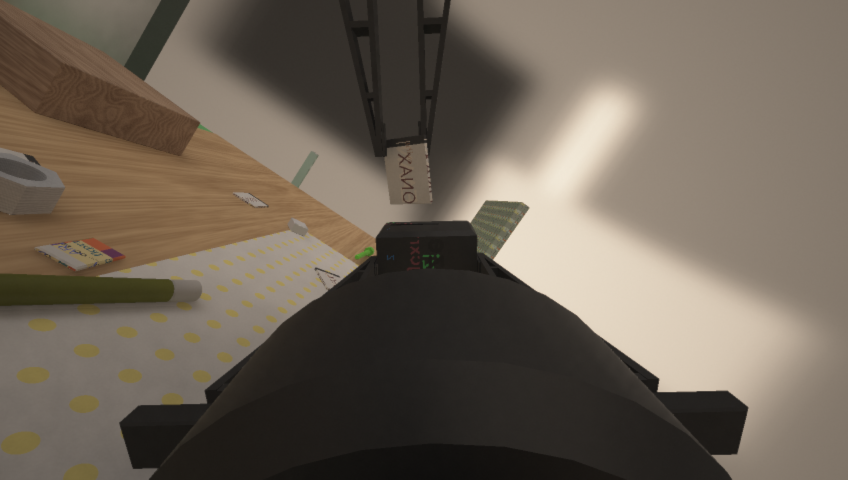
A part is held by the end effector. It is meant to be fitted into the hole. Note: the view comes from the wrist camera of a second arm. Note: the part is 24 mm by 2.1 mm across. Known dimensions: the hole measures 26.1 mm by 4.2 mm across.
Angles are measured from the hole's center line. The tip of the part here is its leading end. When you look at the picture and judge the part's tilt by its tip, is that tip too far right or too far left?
The tip is too far right.

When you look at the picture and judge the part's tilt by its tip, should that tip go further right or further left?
The tip should go further left.

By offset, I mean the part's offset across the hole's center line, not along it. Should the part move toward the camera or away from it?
away

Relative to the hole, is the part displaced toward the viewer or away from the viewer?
Toward the viewer

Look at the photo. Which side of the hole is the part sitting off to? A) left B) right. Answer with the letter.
A

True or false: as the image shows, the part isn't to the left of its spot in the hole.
False

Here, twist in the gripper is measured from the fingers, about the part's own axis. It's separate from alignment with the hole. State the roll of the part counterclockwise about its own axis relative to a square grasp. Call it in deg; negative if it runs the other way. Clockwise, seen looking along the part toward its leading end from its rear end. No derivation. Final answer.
-29.2

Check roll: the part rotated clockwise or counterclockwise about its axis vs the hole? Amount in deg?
clockwise, 29.2°

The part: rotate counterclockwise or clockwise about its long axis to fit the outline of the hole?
counterclockwise
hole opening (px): [414, 224]
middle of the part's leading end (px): [410, 203]
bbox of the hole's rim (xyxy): [390, 222, 437, 225]
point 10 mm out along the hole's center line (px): [413, 206]
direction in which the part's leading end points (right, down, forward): [0.10, 0.97, 0.24]
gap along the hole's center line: 13 mm
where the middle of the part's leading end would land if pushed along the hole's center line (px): [411, 229]
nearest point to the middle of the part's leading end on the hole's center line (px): [413, 199]
